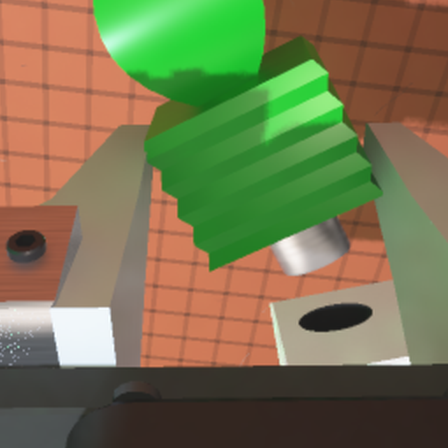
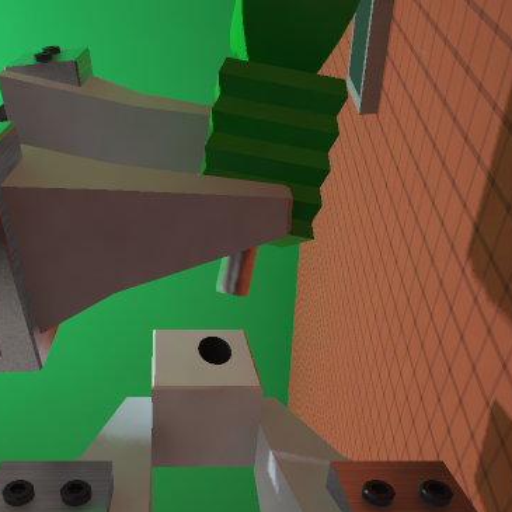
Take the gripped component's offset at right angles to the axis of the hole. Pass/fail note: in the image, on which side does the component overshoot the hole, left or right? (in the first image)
Left

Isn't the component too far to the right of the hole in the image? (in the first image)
No

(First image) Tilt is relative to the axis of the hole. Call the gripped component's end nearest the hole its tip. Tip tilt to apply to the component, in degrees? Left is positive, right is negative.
+18.4°

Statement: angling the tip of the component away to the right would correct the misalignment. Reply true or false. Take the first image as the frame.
false

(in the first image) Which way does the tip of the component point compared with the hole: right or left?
Right

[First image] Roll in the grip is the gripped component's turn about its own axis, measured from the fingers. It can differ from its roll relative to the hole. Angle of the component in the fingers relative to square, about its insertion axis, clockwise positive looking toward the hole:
+2.5°

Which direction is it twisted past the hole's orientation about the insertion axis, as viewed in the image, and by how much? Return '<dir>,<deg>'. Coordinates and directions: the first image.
clockwise,3.8

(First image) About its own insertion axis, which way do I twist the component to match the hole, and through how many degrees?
Counterclockwise, through 3.8 degrees.

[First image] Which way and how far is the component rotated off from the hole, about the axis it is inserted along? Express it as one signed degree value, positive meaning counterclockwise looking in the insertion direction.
-3.8°

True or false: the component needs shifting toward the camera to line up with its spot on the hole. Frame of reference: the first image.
True

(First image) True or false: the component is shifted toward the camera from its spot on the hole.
False

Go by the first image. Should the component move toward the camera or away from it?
toward

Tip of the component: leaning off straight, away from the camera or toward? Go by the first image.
Toward

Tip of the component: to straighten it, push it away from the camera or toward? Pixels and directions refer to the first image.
Away

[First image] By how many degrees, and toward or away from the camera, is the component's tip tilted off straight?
8.0 degrees, toward the camera.
